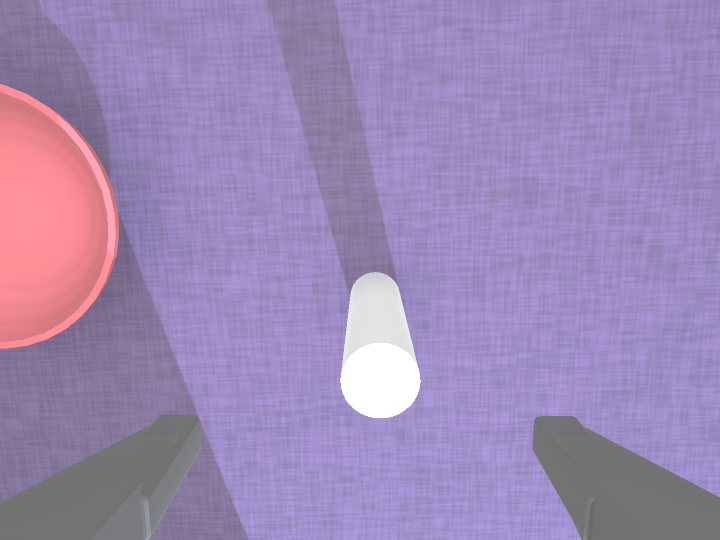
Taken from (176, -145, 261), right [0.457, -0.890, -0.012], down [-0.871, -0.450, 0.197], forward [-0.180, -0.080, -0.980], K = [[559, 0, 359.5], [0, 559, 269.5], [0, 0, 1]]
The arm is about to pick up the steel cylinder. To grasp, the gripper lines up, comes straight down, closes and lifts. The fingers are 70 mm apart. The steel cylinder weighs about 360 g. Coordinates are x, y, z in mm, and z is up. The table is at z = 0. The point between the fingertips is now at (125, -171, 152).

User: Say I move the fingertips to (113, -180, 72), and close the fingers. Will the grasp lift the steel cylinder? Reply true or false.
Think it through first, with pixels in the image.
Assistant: Open fingertips: (273, 364) and (469, 364)
Their height above the table: 72 mm
Way in: clear.
The fingers overlap it by 32 mm from their tips.
Width at the pads: 22 mm
Once gripped, the pads press on it about 15° from head-on.
Weight: about 360 g
Center of mass: (377, 328), 7 mm horizontally from the middle of where it's gripped
The pads can hold that.
Answer: true

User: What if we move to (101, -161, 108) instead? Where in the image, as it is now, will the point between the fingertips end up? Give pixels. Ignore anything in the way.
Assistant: (295, 414)

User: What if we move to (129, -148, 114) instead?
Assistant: (295, 318)

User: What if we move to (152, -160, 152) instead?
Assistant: (377, 303)
